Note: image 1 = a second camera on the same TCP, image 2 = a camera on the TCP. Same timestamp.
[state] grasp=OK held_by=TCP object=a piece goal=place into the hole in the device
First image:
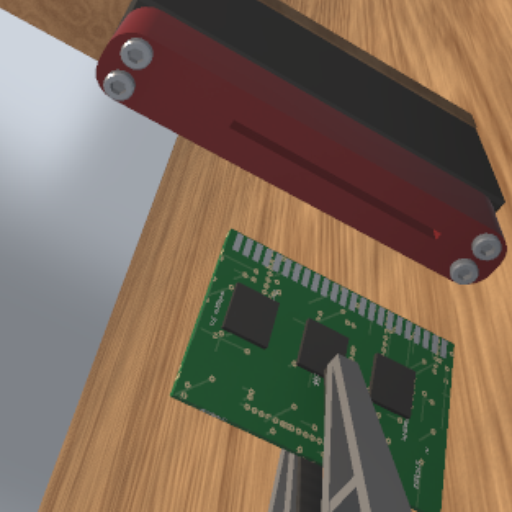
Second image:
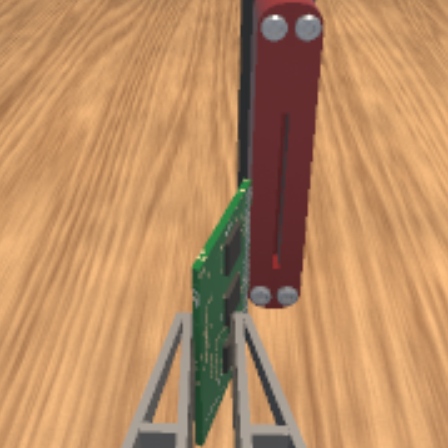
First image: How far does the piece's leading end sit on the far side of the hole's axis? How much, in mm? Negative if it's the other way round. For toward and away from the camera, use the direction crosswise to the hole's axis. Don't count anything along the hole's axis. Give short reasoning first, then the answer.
The first image: leading end at [344, 289], hole at [338, 182]
The second image: leading end at [246, 264], hole at [280, 196]
Let g be the gap along the axis, d the offset away from the first image's camera, and s the offset to the right in the first image
s ≈ 0.2 mm
In the first image it looks 19.6 mm out along the axis: 0.52 g + 0.85 d = 19.6
In the second image it looks -10.8 mm across the axis (right is positive): -0.92 d + 0.4 s = -10.8
Solving: g = 18.4 mm, d = 11.8 mm
Answer: 11.8
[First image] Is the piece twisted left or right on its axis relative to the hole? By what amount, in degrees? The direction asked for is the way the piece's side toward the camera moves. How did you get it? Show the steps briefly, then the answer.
Across its leading end, its midline runs from [232, 230] to [450, 343]
Matched to the hole, that would run from [232, 230] to [449, 344]
So it's rolled about 0°
Answer: 0 deg
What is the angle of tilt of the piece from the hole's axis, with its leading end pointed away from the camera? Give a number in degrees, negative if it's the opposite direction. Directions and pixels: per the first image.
-17
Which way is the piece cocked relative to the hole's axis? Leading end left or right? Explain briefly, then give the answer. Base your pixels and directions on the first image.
Leading end at [344, 289]
30 mm back along its center line: [311, 449]
If it were straight, that would be at [350, 420]
The difference has a component of 41.7 px left
At about 6.58 px/mm, that's 41.7 / 6.58 = 6.3 mm
Its tail end leans asin(6.3 / 30) = 12° that way, so its leading end points right
Answer: right
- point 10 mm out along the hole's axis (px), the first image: [339, 210]
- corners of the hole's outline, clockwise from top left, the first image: [234, 120], [440, 233], [434, 239], [229, 127]
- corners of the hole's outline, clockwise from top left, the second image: [281, 113], [289, 113], [279, 268], [272, 268]
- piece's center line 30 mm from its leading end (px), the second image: [200, 359]
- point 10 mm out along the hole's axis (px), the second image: [284, 220]
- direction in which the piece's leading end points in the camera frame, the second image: [0.39, -0.41, 0.82]
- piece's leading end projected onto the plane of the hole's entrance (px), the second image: [242, 218]
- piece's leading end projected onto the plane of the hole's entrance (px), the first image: [341, 232]
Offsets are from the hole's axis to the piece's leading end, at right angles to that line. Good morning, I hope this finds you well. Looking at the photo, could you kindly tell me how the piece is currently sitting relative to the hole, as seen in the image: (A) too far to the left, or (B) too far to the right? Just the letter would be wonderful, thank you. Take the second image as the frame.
A
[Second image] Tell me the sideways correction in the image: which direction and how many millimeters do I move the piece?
Right, 10.5 mm
